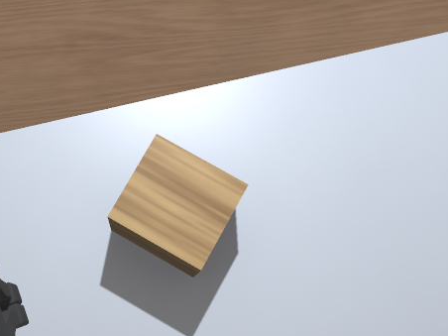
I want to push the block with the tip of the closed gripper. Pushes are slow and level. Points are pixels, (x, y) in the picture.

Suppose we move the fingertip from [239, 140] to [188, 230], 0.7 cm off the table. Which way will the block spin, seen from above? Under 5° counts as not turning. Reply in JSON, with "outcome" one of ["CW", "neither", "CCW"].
{"outcome": "CW"}
